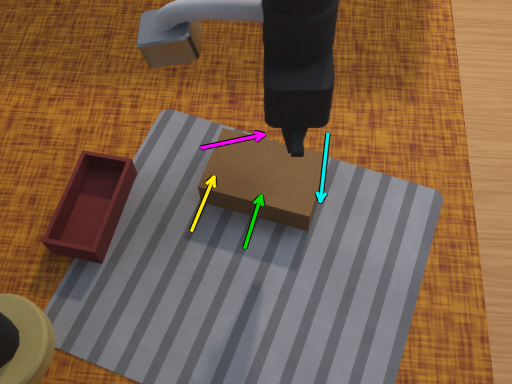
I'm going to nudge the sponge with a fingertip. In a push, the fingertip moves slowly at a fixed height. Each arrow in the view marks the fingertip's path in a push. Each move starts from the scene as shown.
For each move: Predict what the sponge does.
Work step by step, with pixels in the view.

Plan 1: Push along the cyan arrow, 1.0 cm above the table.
Center of mass: (264, 178)
Path: (328, 133) to (320, 201)
Looking along the push, its line passes 5.6 cm left of the center of mass.
Pushing on the left turns it clockwise.
Answer: It slides, and turns clockwise by about 35° (seen from above).

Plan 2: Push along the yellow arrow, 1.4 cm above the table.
Center of mass: (264, 178)
Path: (191, 230) to (213, 177)
Looking along the push, its line passes 4.7 cm left of the center of mass.
Pushing on the left turns it clockwise.
Answer: It slides, and turns clockwise by about 20° (seen from above).
